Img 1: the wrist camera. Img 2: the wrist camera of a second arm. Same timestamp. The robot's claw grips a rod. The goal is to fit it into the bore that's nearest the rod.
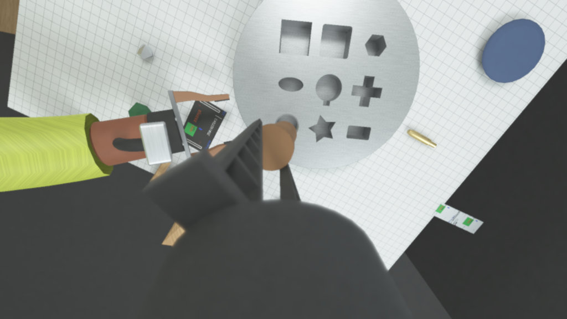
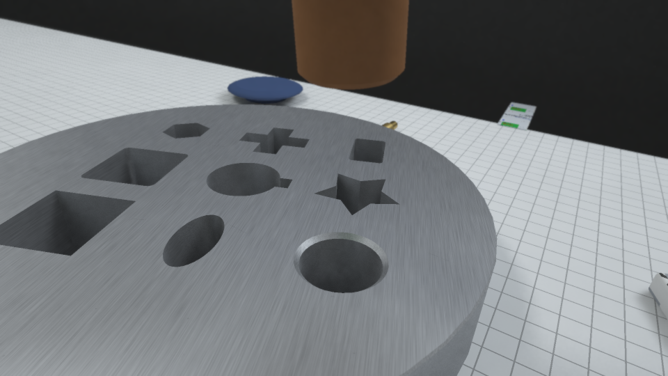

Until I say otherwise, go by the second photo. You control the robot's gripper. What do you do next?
Swing the rod's rear end 4° to the right and 4° away from the viewer, pivoting on its tip. Shift the rod 0.9 mm to the right and 2.4 mm away from the viewer. Then slide it straight in.
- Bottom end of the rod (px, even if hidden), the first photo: [283, 134]
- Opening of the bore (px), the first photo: [286, 125]
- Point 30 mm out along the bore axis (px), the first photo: [286, 129]
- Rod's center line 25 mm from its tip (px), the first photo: [281, 136]
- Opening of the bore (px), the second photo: [341, 259]
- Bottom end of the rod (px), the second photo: [350, 73]
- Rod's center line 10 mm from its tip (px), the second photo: [350, 38]
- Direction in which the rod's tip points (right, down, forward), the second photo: [0.03, 0.84, 0.54]
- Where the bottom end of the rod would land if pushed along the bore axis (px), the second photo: [338, 263]
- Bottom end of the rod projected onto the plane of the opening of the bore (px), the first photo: [285, 125]
